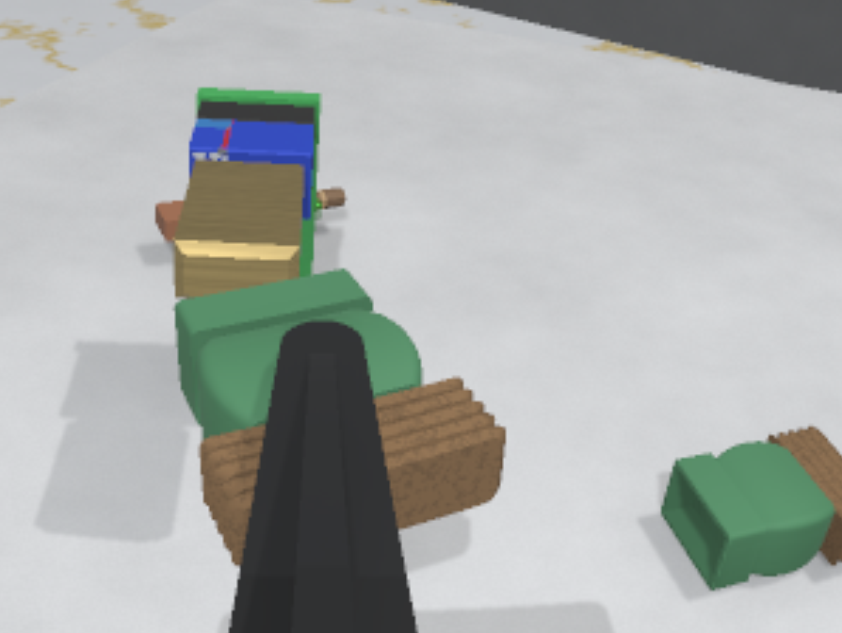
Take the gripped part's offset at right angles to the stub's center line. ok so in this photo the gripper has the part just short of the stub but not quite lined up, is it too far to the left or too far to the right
too far to the right

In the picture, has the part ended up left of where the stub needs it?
No

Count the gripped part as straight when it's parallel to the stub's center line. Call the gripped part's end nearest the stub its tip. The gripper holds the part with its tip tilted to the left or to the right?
The tip is tilted to the left.

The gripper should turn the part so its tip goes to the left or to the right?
So the tip goes to the right.

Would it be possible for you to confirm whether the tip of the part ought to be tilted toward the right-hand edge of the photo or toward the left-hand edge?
It ought to be tilted toward the right-hand edge.

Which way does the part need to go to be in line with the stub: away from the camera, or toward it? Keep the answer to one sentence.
It needs to go away from the camera.

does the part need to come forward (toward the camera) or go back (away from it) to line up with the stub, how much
back, 13.1 mm

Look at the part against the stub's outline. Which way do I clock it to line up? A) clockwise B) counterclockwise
A

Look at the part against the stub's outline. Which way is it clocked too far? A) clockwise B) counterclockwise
B

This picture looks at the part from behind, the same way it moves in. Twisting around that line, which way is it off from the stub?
Counterclockwise.
